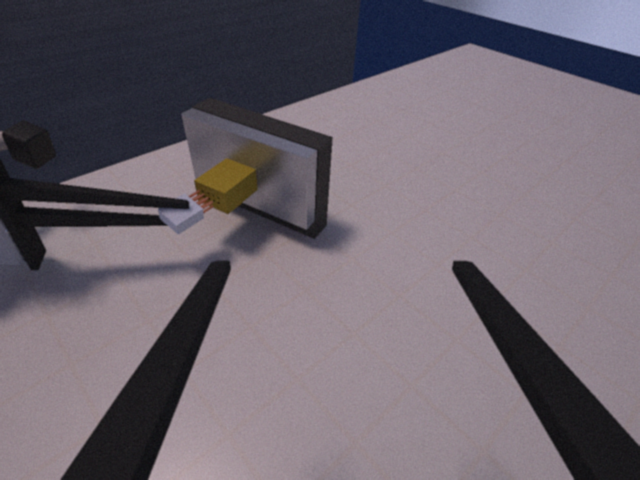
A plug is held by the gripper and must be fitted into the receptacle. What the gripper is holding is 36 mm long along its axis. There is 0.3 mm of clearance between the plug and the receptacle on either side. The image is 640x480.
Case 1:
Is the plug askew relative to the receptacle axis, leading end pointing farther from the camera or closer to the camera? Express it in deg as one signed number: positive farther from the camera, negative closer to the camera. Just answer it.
-9
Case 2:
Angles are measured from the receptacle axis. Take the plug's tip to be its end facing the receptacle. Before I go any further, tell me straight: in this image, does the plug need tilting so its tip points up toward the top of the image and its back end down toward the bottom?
Yes
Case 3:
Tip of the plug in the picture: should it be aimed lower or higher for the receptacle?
higher
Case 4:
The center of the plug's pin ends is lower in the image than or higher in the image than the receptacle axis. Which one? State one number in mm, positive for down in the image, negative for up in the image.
-2
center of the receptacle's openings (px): [210, 197]
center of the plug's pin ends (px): [206, 198]
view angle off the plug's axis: 67°
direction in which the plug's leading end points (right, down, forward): [0.64, -0.55, 0.54]
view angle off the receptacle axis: 57°
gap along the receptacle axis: 3 mm
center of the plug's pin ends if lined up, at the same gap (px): [208, 199]
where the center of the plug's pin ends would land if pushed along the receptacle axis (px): [208, 196]
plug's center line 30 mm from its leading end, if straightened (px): [178, 219]
